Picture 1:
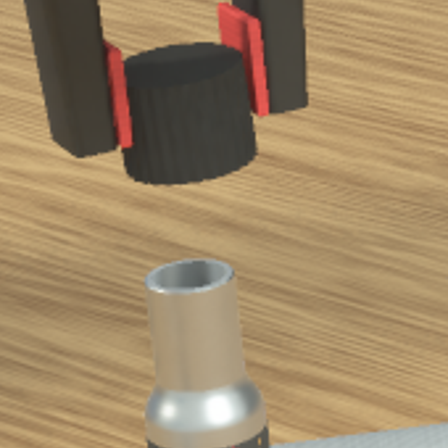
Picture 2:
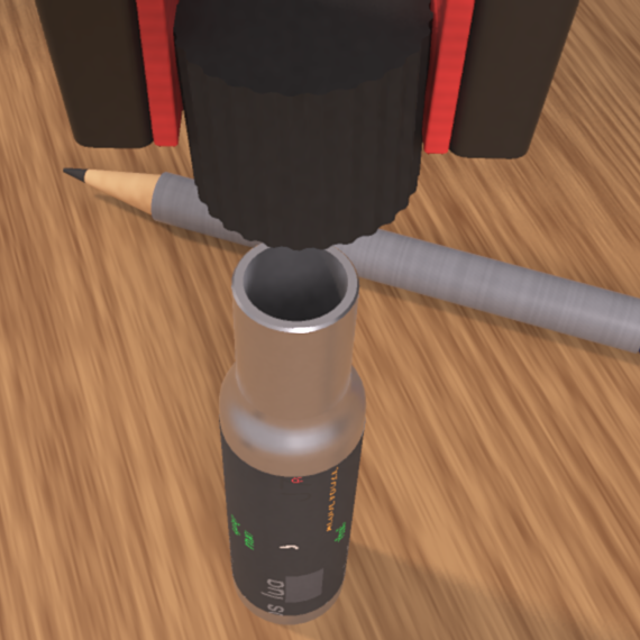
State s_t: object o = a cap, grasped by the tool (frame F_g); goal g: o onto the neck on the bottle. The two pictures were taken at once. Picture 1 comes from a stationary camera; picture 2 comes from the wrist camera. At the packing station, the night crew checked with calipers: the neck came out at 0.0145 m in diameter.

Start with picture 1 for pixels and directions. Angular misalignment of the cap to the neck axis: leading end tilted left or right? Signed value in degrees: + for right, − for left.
3
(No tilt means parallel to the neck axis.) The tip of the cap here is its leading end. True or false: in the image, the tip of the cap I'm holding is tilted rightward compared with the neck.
True
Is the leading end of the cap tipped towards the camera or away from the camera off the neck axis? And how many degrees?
0°
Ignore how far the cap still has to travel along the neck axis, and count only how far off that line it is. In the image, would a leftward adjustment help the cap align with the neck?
Yes
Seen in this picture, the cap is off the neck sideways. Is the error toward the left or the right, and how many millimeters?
Toward the right, 2.4 mm
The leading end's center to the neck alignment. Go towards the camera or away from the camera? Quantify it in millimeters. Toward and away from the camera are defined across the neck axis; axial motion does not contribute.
away, 4.4 mm
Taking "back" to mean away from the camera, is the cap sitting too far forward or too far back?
too far forward
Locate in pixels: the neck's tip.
[189, 275]
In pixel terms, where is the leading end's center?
[191, 160]
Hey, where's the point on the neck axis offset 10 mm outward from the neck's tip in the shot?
[182, 216]
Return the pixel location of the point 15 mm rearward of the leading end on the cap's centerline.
[176, 70]
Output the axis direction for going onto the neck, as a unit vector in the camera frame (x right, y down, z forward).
[0.06, 0.93, 0.37]
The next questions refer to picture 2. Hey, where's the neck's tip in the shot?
[295, 280]
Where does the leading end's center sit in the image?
[306, 169]
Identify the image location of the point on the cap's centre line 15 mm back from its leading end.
[301, 23]
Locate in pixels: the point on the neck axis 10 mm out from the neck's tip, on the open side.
[297, 215]
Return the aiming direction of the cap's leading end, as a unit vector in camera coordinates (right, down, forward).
[0.03, 0.56, 0.83]
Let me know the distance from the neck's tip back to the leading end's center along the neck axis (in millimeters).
20.8 mm
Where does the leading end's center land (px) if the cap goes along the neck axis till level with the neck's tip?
[301, 314]
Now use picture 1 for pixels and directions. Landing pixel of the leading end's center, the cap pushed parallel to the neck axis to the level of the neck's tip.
[205, 283]
